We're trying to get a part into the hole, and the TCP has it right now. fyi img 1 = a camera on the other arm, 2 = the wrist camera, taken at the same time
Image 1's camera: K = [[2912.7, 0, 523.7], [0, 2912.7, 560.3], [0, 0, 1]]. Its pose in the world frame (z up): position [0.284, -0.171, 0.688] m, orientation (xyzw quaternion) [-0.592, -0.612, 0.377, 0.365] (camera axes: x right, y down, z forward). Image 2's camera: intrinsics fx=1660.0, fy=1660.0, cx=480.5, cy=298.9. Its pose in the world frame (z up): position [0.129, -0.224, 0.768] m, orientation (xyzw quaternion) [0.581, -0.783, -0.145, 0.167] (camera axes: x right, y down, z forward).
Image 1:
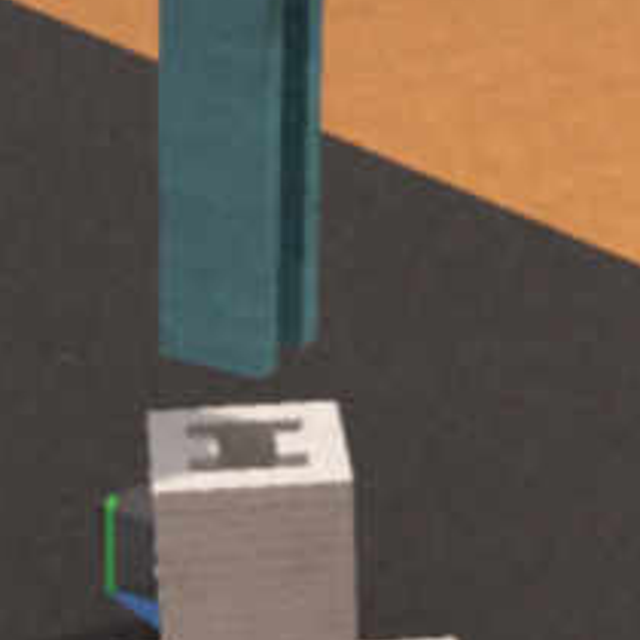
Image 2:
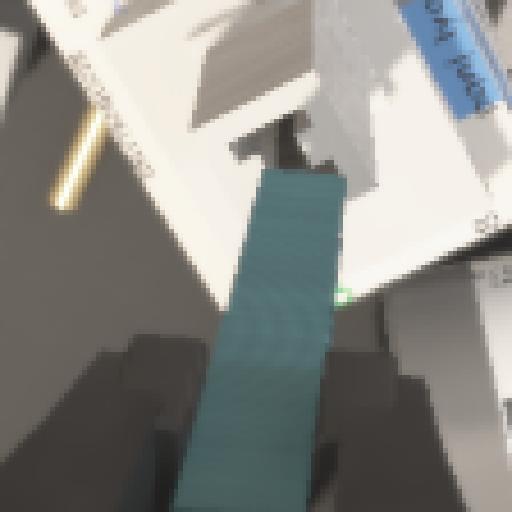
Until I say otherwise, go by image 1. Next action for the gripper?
Swing the part's back end 3 degrees left and 2 degrees away from the camera, pivoting on its tip. Twist it 32 degrees counterclockwise, as seen from its back end. Shift the part 4 mm toward the camera. Then slide it straight in.
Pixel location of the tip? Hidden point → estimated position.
(238, 345)
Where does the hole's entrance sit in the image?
(247, 445)
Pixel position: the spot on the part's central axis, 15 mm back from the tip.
(240, 174)
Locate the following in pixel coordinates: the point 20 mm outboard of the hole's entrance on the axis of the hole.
(236, 214)
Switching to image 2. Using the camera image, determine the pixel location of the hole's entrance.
(284, 160)
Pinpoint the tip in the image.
(302, 211)
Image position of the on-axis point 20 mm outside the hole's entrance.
(282, 228)
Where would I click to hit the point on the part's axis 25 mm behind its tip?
(284, 305)
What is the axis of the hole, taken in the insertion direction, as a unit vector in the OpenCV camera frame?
[-0.09, -0.42, 0.90]
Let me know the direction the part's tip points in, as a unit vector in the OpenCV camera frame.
[-0.03, -0.41, 0.91]
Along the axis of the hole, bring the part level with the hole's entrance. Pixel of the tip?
(302, 188)
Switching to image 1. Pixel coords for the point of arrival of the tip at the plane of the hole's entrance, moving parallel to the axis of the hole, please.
(242, 426)
